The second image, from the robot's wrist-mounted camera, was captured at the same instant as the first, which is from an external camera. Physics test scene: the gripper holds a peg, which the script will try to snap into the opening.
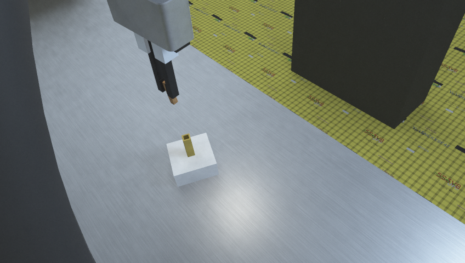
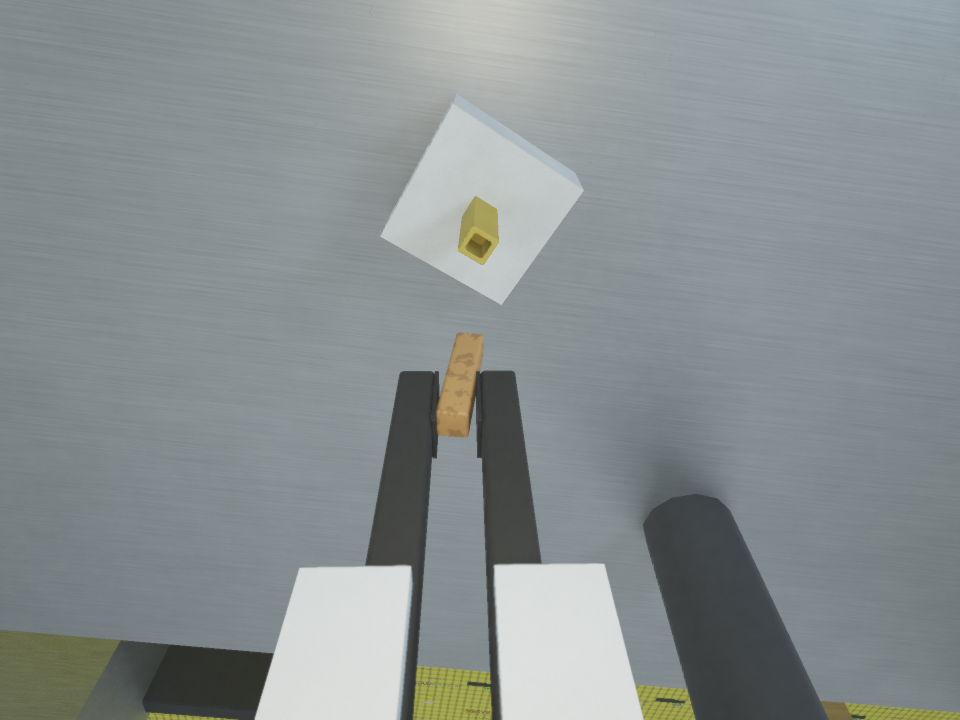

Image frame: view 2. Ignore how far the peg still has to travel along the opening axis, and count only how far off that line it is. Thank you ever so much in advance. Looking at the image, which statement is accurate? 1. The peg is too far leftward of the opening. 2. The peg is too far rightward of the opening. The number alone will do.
1
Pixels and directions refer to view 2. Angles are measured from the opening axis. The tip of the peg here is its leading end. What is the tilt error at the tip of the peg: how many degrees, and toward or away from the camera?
2° toward the camera
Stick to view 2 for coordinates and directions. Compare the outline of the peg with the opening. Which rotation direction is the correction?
Clockwise
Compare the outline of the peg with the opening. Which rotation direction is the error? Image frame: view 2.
Counterclockwise
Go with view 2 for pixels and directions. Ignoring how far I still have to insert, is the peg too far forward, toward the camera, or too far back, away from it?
It's too far back.
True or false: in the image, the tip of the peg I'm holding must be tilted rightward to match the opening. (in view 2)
False
